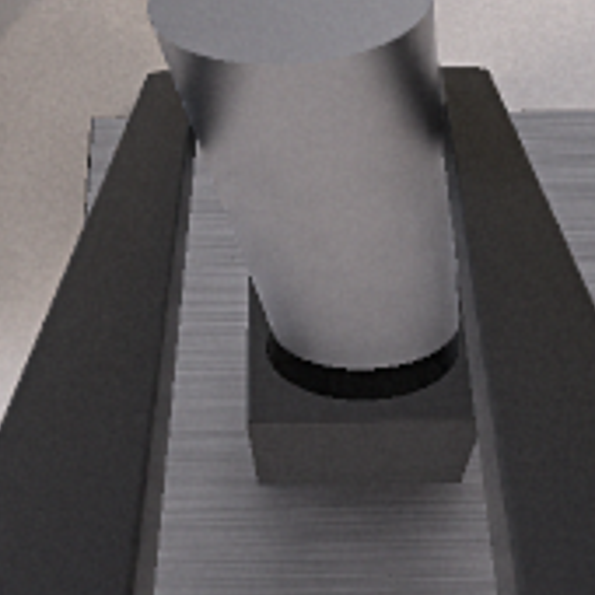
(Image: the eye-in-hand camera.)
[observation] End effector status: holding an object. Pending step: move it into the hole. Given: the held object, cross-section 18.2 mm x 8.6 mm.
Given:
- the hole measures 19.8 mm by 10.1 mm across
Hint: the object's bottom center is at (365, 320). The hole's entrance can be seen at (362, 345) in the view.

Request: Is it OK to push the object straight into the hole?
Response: Not yet. Tilt the object's top 5 degrees right, pivoting on its bottom. Then push it straight in.

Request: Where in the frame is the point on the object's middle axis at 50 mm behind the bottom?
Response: (318, 125)

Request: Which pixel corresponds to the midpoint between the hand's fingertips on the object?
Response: (318, 89)

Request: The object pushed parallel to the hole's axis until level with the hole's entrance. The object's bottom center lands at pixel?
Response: (363, 349)
